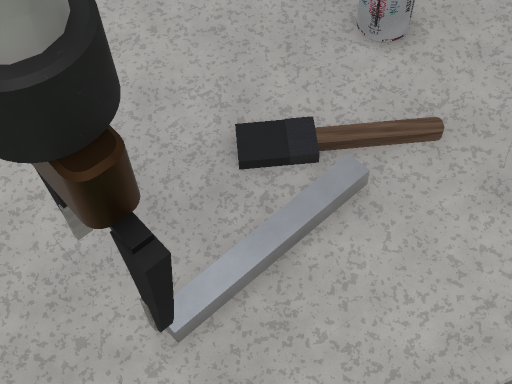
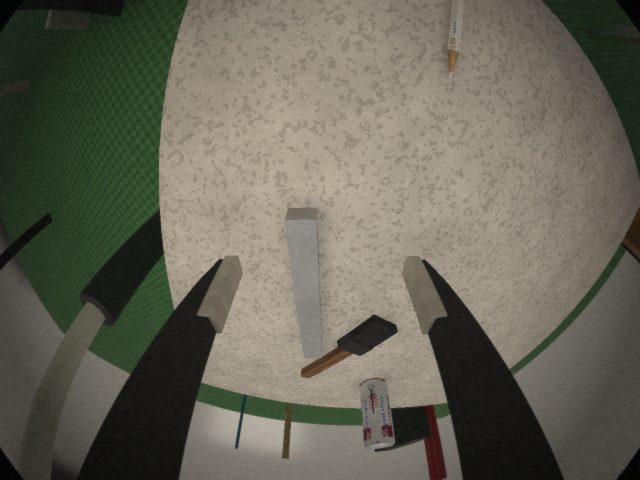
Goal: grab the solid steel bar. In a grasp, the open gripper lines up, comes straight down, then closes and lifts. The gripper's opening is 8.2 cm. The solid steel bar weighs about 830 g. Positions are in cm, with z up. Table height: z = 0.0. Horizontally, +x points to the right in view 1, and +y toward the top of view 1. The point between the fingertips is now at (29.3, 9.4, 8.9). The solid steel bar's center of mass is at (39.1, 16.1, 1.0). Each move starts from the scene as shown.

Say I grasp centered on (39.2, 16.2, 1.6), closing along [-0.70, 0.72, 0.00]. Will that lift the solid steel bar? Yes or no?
Yes

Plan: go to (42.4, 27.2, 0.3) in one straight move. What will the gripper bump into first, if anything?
The solid steel bar

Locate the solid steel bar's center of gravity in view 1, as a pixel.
(268, 242)

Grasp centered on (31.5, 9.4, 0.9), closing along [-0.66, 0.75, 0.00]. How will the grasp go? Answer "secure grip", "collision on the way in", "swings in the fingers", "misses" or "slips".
swings in the fingers

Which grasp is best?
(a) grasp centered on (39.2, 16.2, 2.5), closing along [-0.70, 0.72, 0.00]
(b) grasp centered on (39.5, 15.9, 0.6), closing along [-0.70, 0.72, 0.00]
(b)

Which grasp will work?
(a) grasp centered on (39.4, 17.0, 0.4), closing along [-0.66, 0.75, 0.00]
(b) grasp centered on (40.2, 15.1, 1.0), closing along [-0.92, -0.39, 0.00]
(a)

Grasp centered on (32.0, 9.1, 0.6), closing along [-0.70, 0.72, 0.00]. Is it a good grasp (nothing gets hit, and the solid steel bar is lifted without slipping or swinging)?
No.

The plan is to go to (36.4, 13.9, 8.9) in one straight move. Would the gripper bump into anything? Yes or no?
No

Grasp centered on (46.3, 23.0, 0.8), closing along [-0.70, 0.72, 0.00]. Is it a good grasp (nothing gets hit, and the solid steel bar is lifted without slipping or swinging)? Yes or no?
No
